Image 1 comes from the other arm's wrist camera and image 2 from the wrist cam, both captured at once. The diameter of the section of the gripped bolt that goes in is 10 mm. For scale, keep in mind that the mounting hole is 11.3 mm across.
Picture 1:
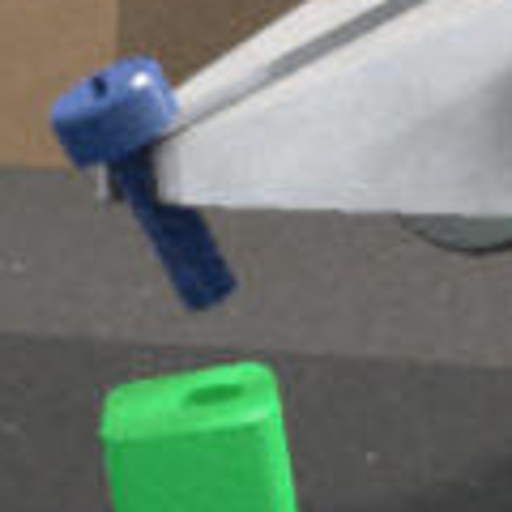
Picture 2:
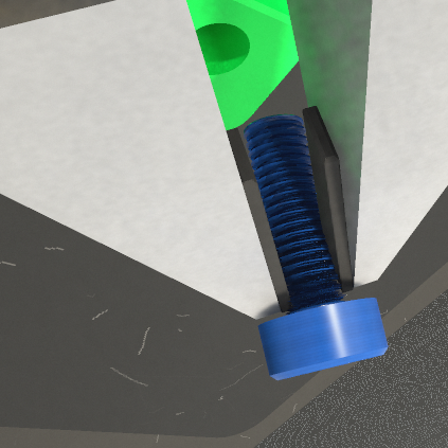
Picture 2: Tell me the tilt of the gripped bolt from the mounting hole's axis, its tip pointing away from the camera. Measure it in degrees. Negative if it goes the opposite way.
-19
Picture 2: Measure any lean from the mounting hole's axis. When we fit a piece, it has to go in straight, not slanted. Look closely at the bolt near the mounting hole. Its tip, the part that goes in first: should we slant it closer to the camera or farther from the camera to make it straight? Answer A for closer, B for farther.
B
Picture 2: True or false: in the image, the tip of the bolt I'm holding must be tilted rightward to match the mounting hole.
False
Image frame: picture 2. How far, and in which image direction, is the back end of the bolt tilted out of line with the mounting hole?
6° to the left
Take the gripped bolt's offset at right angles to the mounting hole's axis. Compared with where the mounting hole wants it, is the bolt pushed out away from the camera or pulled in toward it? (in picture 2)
Pushed out
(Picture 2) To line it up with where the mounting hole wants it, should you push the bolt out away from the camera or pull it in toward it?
Pull in
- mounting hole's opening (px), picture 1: [211, 394]
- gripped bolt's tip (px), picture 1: [211, 296]
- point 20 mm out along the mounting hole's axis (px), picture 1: [192, 278]
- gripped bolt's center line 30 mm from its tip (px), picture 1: [127, 139]
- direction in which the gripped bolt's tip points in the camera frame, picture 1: [0.46, 0.81, 0.35]
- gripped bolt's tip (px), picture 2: [273, 125]
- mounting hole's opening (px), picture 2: [216, 50]
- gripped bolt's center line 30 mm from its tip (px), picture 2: [316, 308]
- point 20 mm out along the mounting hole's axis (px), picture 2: [250, 144]
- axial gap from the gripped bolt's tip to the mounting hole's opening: 17 mm
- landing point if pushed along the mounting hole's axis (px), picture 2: [243, 45]
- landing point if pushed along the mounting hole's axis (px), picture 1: [228, 397]
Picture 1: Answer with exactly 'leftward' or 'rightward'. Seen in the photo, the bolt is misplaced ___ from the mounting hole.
rightward
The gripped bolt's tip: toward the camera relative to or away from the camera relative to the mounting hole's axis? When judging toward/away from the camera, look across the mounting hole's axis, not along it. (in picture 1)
toward
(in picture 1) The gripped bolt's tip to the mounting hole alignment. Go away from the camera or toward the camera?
away
